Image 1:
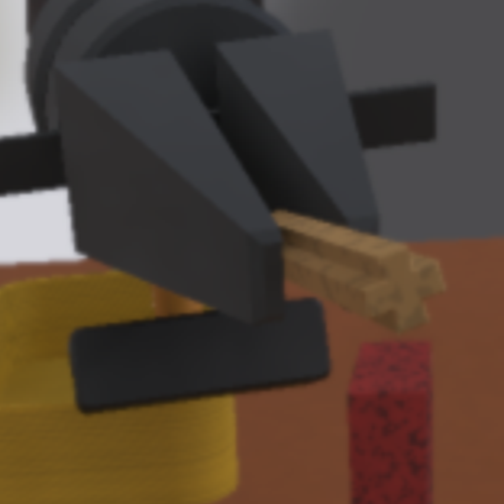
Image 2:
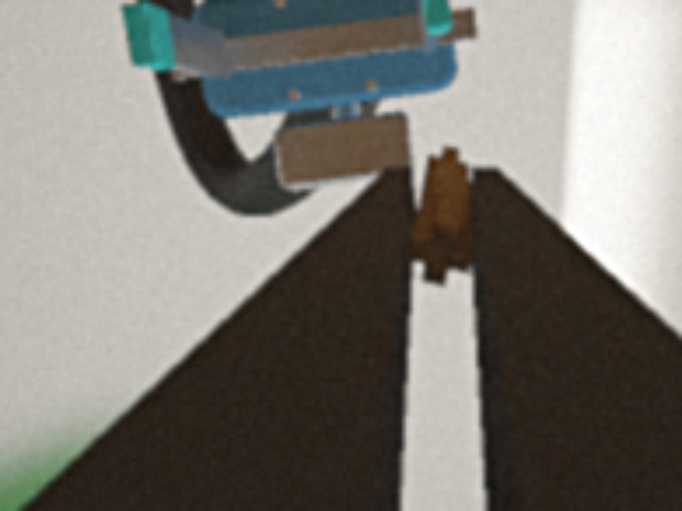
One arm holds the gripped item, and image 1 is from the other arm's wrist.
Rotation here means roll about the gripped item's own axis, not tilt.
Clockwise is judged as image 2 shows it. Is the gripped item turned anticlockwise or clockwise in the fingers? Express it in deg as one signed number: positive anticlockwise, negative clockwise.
-13.2
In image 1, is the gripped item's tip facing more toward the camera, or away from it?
toward
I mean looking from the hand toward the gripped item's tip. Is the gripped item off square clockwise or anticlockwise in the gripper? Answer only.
clockwise
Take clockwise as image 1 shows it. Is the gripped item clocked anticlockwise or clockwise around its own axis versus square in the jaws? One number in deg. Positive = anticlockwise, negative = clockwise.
13.2
